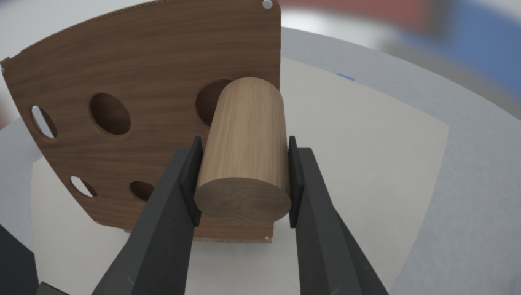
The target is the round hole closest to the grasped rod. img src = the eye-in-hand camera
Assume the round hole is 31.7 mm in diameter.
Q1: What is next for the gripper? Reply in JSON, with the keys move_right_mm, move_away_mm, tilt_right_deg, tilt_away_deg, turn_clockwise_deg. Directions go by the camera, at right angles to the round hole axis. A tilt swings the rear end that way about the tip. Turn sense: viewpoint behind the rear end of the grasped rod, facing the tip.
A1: {"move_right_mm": -12.1, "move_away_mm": 6.9, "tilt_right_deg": 0, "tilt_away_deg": -6, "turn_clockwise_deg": 0}

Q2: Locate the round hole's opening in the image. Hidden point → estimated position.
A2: (224, 111)

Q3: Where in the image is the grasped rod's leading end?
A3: (250, 105)

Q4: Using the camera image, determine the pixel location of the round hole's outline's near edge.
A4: (228, 83)

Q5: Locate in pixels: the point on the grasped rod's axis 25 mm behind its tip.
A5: (247, 142)

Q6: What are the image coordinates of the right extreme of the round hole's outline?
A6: (255, 117)

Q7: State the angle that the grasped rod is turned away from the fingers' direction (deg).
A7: 9

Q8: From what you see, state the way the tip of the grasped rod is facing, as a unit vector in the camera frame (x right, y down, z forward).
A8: [0.02, -0.72, 0.69]

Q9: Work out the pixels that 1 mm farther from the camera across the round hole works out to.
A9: 1.7

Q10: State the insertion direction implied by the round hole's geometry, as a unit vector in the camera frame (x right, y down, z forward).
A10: [0.01, -0.65, 0.76]

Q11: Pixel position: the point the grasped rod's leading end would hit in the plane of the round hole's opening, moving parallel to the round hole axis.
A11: (250, 104)

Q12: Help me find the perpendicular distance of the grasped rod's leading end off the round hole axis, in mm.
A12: 14.0
